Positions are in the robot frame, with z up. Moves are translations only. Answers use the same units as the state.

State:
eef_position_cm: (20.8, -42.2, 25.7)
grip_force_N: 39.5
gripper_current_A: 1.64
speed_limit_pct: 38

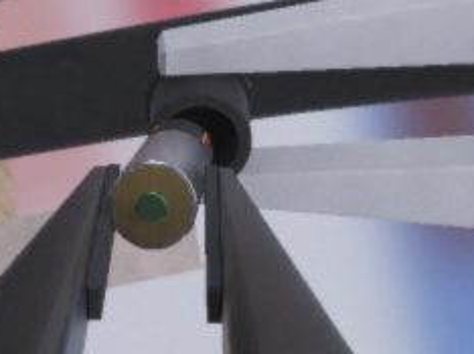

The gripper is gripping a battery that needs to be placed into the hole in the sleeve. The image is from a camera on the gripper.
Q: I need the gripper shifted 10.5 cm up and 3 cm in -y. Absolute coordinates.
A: (20.8, -45.2, 36.2)
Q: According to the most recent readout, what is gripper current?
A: 1.64 A
